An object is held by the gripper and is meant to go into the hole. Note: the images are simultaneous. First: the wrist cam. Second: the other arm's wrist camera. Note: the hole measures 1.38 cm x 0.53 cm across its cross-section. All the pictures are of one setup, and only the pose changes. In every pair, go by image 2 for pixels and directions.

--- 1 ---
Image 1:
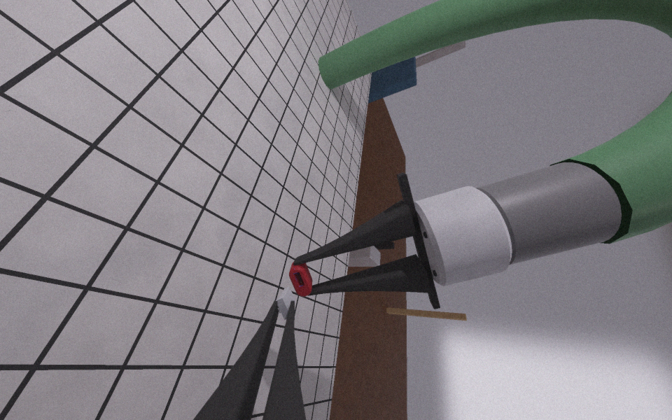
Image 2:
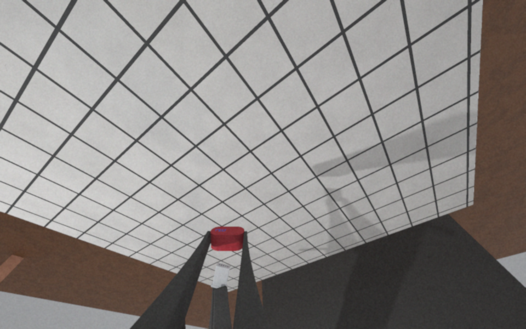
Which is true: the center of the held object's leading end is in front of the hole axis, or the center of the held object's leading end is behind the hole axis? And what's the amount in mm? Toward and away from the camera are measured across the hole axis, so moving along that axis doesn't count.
behind, 5 mm

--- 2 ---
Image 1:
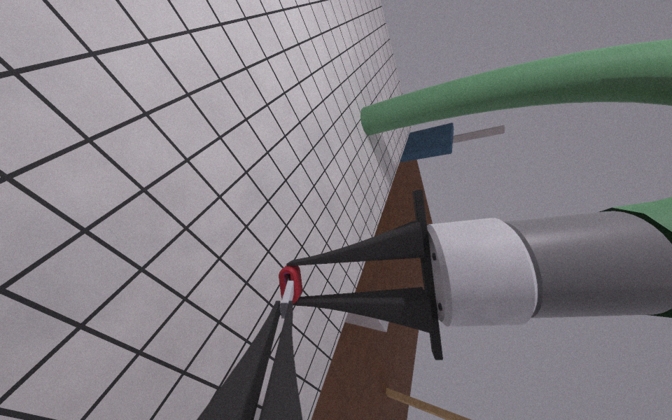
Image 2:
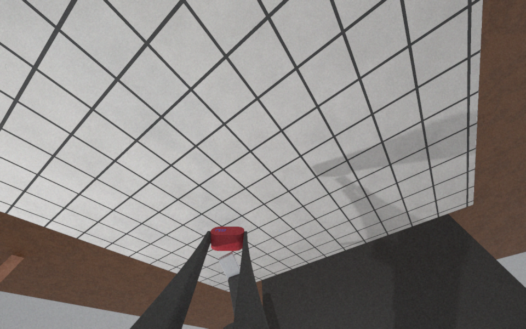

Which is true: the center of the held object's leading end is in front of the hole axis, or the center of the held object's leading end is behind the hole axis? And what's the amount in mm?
in front, 4 mm

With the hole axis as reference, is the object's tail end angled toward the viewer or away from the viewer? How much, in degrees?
toward, 6°

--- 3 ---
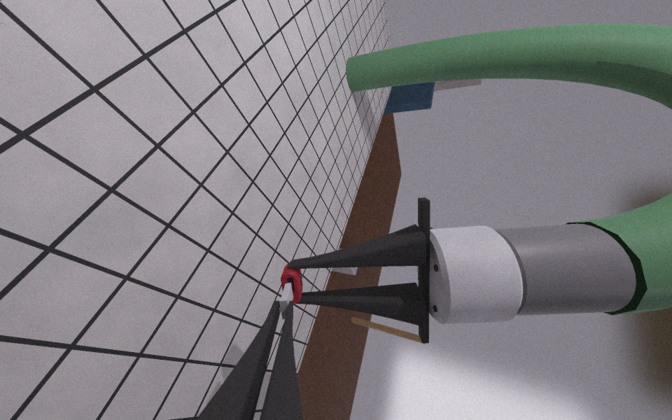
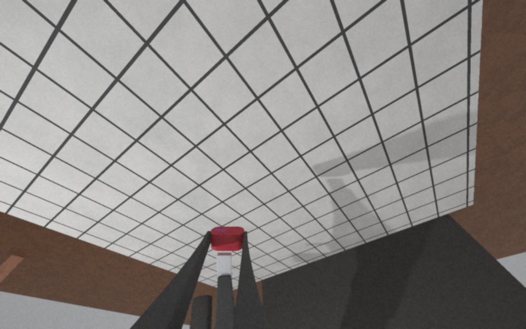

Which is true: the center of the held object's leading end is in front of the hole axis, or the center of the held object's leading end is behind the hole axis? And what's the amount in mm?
0 mm

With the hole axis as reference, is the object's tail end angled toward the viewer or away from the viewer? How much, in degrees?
0°

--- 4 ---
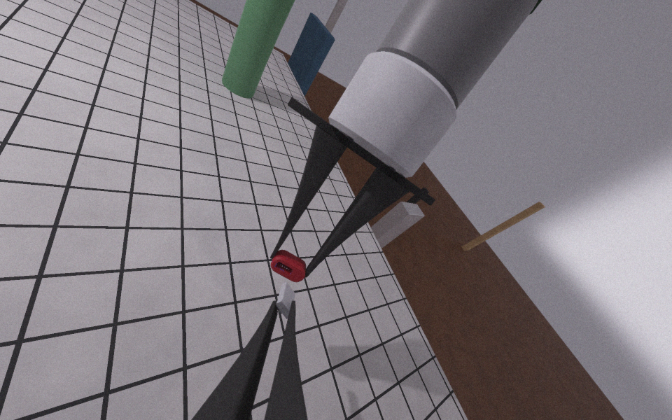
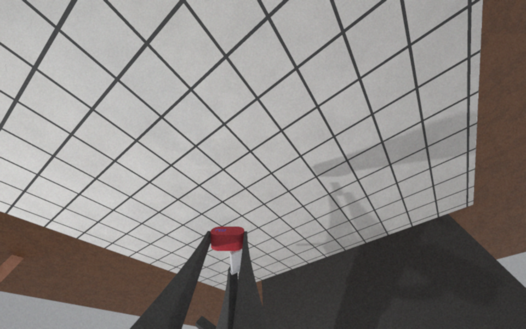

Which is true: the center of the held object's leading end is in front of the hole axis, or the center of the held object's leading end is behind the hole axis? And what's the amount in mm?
behind, 7 mm

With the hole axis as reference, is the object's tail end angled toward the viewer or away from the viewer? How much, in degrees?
away, 5°

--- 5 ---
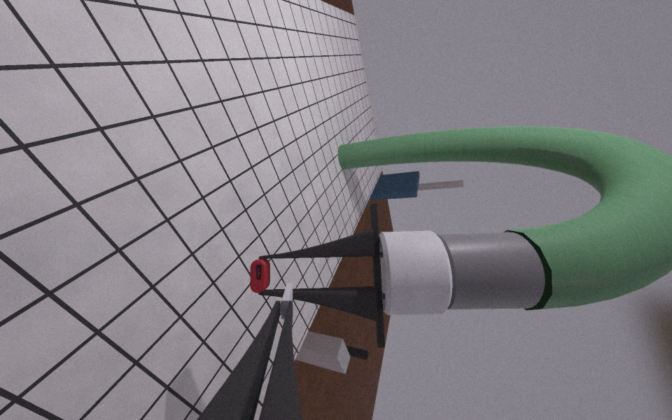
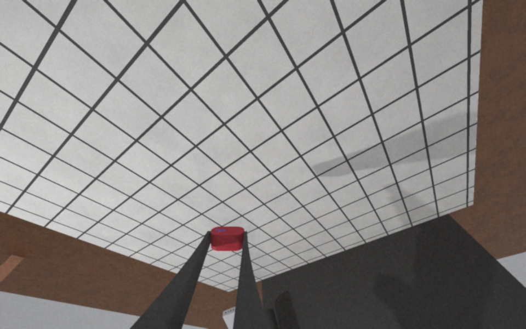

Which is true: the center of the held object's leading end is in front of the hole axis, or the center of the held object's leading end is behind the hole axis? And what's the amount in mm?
in front, 34 mm
